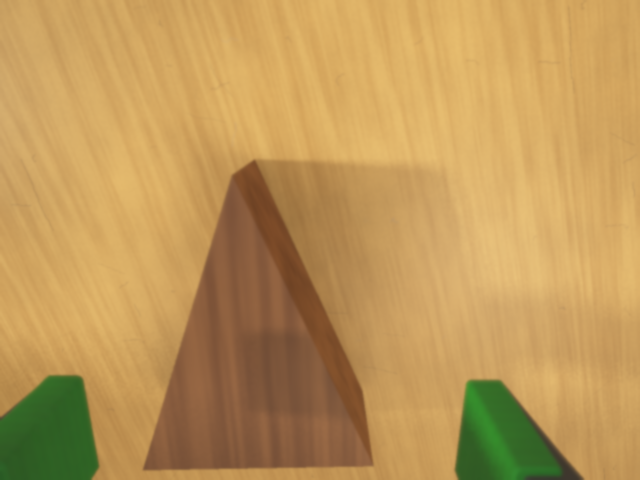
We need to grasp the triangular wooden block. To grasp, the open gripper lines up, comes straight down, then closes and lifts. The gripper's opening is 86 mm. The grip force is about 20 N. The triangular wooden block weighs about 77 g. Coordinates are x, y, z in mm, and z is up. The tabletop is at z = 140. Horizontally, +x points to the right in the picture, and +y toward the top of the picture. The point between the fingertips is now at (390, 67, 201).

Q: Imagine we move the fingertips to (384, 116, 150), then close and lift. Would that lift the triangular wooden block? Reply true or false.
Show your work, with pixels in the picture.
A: Open fingertips: (133, 181) and (402, 183)
Their height above the table: 10 mm
Way in: clear.
The fingers overlap it by 27 mm from their tips.
Width at the pads: 13 mm
Once gripped, the pads press on it about 20° from head-on.
Weight: about 77 g
Center of mass: (259, 350), 53 mm horizontally from the middle of where it's gripped
The pads can hold that.
Answer: true
